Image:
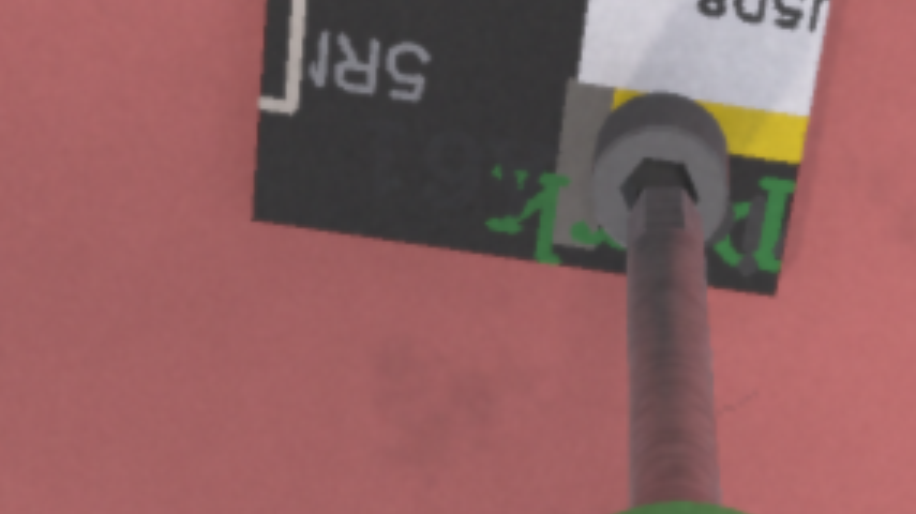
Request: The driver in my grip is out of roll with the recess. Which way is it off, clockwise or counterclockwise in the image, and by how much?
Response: Counterclockwise, by 10°.

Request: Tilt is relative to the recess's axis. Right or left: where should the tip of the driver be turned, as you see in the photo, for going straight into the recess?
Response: right

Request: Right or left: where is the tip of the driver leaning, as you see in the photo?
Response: left

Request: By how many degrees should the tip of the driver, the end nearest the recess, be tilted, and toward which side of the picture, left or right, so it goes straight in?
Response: 2° to the right
